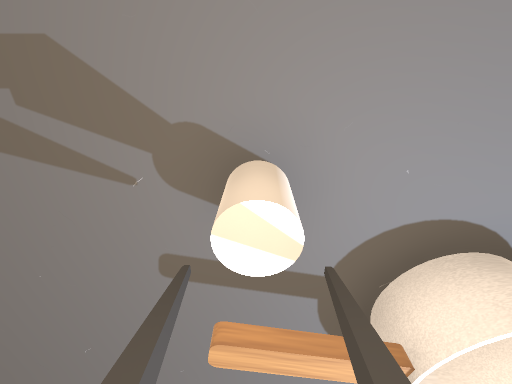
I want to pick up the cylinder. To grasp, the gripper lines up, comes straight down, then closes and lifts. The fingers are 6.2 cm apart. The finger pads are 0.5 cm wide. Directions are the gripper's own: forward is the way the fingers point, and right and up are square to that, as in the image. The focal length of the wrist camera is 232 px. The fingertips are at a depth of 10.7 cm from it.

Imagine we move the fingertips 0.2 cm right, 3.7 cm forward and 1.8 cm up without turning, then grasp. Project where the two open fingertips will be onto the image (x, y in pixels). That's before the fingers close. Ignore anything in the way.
(207, 198) and (315, 199)

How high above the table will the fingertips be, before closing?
1.8 cm

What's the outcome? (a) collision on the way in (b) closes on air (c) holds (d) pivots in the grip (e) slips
c

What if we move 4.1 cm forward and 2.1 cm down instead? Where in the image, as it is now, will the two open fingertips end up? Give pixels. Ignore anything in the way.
(210, 247) and (304, 248)

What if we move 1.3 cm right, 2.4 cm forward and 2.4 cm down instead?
(226, 269) and (330, 270)

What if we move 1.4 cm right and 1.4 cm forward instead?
(223, 249) and (344, 250)

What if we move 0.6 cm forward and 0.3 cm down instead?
(194, 264) and (320, 265)

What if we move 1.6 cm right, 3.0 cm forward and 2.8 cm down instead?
(233, 267) and (331, 268)

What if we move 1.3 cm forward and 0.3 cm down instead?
(197, 255) and (317, 256)
